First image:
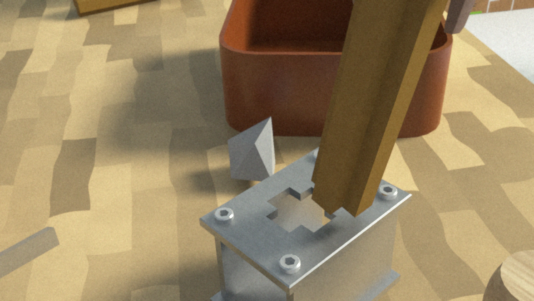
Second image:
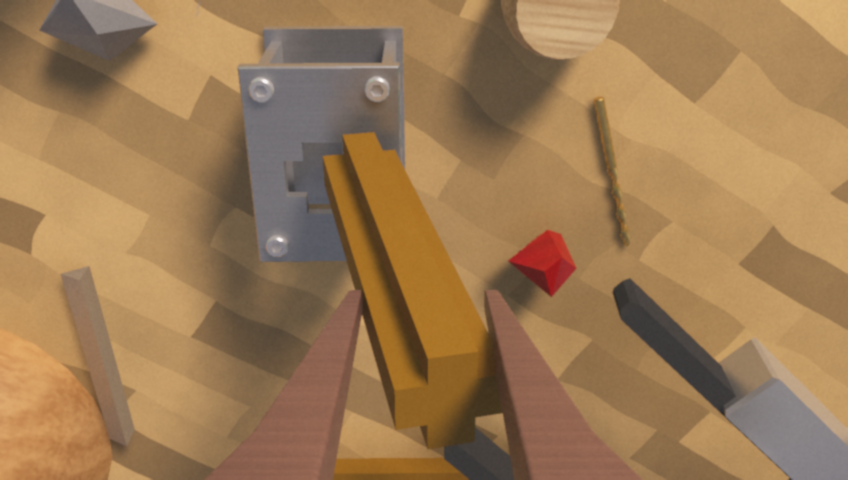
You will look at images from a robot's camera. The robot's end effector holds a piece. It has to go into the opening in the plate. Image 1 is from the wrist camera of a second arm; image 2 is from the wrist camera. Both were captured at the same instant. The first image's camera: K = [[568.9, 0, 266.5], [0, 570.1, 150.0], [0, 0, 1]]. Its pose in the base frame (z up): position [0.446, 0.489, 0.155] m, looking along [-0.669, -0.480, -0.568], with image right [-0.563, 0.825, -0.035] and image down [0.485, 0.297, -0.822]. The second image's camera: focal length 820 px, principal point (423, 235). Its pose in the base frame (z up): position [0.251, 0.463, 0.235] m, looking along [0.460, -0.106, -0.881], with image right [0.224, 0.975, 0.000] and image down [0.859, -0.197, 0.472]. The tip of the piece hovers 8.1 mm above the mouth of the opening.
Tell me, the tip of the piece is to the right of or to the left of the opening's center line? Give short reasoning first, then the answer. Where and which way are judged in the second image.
Tip at (359, 167), opening at (324, 178)
Gap along the axis ≈ 8.1 mm
Pushed straight in, it lands at (361, 154)
Its miss has a component of 31.5 px to the right
Scale that way ≈ 3.9 px/mm
Offset = 31.5 / 3.9 = 8.1 mm
Answer: Right

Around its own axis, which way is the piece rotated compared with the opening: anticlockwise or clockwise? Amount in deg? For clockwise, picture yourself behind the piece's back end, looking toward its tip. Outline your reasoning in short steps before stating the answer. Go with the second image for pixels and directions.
Across its tip, its midline runs from (323, 170) to (395, 164)
Matched to the opening, that would run from (323, 170) to (395, 163)
So it's rolled about 0°
Answer: 0 deg

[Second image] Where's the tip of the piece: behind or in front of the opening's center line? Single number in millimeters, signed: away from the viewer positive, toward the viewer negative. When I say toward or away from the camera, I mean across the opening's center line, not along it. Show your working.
The second image: tip at (359, 167), opening at (324, 178)
The first image: tip at (341, 192), opening at (301, 208)
Let g be the gap along the axis, d the offset away from the second image's camera, and s the offset to the right in the second image
s ≈ 8.1 mm
In the second image it looks -5.0 mm out along the axis: 0.43 g + 0.9 d - 0.04 s = -5.0
In the first image it looks 4.7 mm out along the axis: 0.76 g - 0.34 d - 0.55 s = 4.7
Solving: g = 8.0 mm, d = -9.0 mm
Answer: -9.0

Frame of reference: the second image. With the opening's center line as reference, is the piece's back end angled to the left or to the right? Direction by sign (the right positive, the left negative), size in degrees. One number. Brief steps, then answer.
Tip at (359, 167)
50 mm back along its center line: (399, 269)
If it were straight, that would be at (341, 270)
The difference has a component of 56.5 px to the right
At about 5.14 px/mm, that's 56.5 / 5.14 = 11.0 mm
Its back end leans asin(11.0 / 50) = 13° that way, so its tip points to the left
Answer: 13
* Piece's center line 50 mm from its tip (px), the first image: (383, 53)
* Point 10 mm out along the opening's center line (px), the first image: (301, 183)
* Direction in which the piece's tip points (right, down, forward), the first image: [-0.11, 0.71, 0.70]
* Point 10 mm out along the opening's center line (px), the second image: (320, 195)
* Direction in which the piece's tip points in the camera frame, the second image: [-0.22, -0.47, 0.85]
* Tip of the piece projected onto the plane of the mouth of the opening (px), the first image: (340, 213)

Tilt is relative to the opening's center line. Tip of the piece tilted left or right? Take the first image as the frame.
Left

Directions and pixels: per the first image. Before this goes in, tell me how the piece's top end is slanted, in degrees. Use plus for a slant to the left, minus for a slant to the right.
-9°
